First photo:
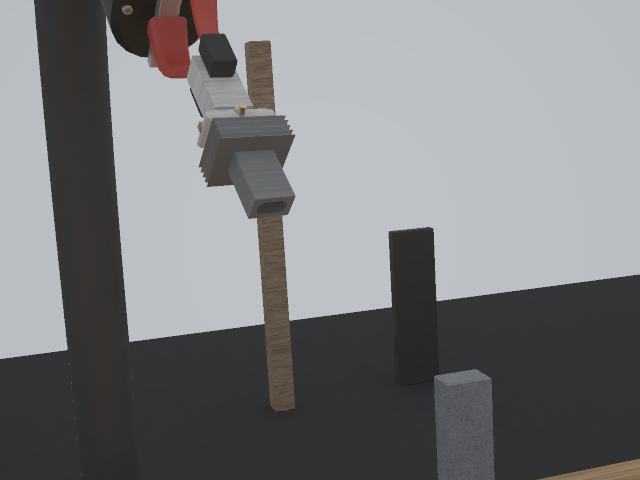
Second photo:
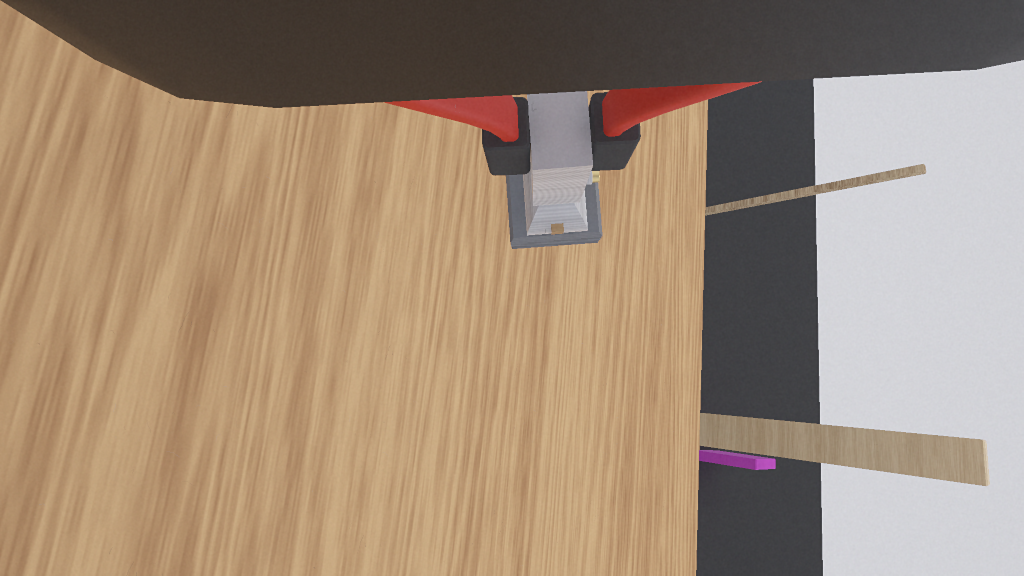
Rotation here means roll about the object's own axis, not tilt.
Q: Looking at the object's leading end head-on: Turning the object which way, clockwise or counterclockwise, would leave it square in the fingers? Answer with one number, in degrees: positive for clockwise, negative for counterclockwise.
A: -1.8
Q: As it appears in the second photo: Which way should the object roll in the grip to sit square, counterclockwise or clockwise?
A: clockwise
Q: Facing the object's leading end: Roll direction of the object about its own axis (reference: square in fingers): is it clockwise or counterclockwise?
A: clockwise
